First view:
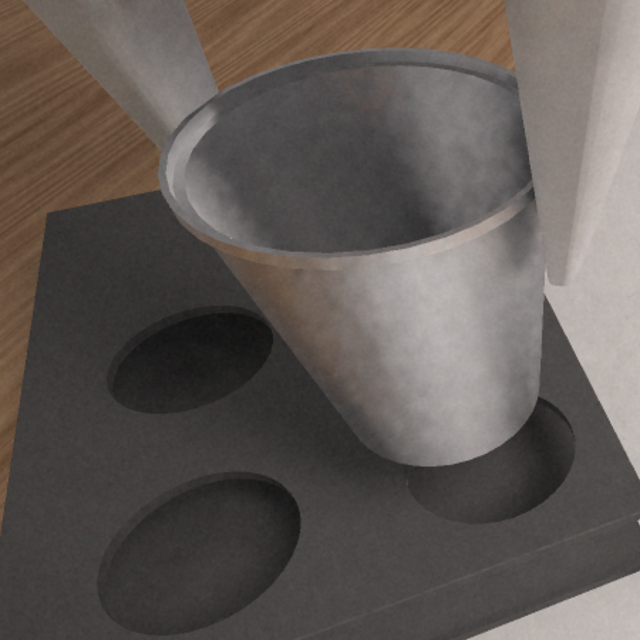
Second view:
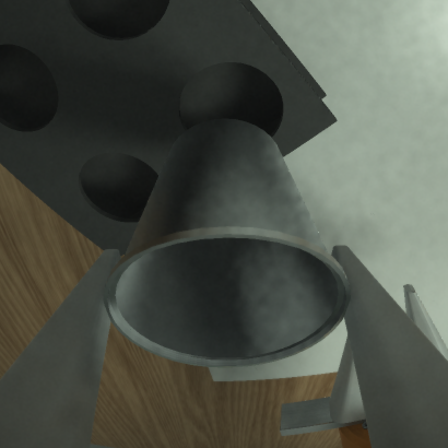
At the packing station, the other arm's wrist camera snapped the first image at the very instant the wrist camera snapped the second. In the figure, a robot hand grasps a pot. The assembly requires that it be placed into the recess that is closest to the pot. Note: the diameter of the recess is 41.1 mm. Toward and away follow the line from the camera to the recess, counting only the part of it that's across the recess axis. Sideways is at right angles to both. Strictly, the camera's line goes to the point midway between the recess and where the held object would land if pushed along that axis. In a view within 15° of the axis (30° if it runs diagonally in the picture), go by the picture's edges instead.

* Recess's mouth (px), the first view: [490, 452]
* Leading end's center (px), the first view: [445, 390]
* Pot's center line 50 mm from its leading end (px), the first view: [383, 184]
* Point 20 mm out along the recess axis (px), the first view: [474, 397]
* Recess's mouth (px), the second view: [231, 111]
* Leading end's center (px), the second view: [224, 168]
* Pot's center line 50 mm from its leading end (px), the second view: [226, 288]
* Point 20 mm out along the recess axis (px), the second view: [230, 138]
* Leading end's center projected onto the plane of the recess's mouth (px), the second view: [226, 125]
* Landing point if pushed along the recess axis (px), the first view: [472, 471]

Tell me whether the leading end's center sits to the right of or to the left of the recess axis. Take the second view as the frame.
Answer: Left

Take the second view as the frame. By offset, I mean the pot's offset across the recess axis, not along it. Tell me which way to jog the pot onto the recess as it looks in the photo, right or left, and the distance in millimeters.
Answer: Right, 1.5 millimeters

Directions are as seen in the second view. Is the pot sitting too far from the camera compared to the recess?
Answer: Yes

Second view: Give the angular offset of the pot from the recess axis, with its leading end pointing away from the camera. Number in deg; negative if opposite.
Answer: -1

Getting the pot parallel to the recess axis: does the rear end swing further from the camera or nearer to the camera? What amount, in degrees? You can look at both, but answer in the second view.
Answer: Nearer, 1°

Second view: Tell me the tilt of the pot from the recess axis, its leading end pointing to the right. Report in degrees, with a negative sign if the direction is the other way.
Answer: -2

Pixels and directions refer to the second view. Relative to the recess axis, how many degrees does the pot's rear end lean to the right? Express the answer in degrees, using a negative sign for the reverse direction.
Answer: 2

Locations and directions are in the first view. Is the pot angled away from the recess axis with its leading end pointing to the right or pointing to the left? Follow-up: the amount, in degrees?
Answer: Left, 1°
